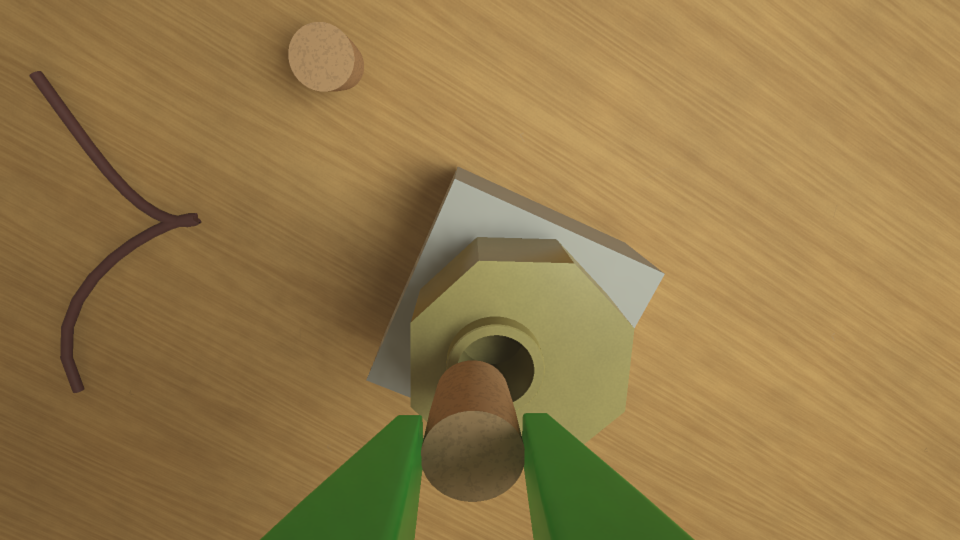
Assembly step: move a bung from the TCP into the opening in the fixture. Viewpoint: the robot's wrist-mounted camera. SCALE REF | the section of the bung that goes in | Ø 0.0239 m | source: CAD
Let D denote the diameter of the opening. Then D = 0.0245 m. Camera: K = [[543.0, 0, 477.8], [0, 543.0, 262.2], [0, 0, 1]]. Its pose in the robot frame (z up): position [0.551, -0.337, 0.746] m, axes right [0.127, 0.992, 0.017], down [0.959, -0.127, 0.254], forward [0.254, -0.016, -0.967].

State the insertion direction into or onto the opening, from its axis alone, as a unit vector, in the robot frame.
[0.00, 0.00, -1.00]

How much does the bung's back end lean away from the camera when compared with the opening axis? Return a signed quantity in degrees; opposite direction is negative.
0.7

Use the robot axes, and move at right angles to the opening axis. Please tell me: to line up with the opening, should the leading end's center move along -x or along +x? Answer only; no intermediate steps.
-x

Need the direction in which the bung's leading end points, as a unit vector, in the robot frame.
[-0.01, 0.00, -1.00]

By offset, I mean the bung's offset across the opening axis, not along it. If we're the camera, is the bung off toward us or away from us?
away from us

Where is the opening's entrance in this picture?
(495, 371)

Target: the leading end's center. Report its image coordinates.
(472, 393)

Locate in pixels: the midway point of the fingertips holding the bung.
(472, 434)

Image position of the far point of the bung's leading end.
(474, 424)

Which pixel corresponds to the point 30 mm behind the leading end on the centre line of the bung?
(473, 454)

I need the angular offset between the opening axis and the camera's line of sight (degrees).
26.2°

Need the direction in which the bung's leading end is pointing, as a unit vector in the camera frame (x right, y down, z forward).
[-0.02, -0.27, 0.96]

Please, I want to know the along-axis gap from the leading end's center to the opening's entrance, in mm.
10.7 mm

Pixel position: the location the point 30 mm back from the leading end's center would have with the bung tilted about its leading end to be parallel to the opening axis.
(473, 453)

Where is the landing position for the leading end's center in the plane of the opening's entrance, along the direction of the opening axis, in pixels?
(472, 376)
